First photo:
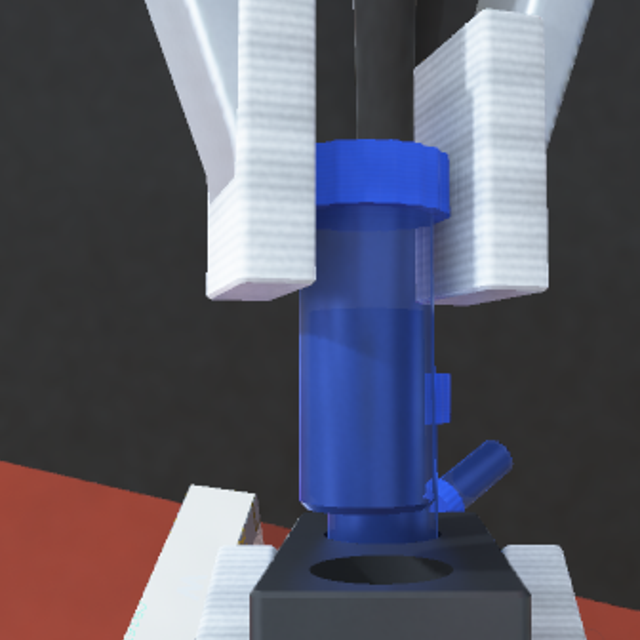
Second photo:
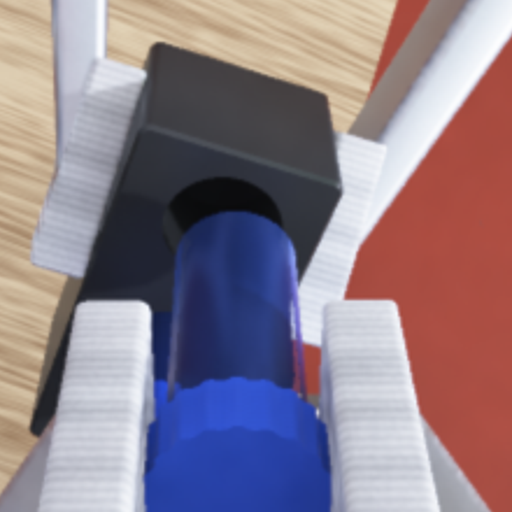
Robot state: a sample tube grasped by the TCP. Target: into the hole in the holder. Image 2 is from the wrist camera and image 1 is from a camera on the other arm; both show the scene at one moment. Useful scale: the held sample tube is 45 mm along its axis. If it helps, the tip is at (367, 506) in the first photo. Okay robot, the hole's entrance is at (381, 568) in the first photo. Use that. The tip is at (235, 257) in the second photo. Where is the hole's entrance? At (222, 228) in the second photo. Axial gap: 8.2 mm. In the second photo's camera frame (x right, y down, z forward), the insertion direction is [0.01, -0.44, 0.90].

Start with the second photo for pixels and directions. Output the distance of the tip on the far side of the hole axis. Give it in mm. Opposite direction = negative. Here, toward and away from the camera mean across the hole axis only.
-0.4
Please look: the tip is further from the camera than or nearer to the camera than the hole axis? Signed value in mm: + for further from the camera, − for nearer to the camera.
-0.4
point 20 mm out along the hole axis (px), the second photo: (221, 310)
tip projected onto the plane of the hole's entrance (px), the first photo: (368, 570)
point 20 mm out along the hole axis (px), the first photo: (380, 414)
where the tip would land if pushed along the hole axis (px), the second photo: (235, 225)
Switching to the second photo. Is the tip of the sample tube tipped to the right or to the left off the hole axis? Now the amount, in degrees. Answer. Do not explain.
0 degrees
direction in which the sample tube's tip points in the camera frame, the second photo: [0.01, -0.44, 0.90]
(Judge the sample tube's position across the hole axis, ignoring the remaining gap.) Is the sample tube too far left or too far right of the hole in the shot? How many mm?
Right, 2.0 mm
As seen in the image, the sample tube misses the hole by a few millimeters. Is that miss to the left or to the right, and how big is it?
To the right, 2.0 mm
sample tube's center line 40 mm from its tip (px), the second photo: (237, 463)
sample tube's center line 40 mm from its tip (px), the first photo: (365, 200)
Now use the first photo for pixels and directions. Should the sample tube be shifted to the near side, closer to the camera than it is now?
No
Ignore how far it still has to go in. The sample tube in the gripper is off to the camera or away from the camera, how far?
To the camera, 1.0 mm.
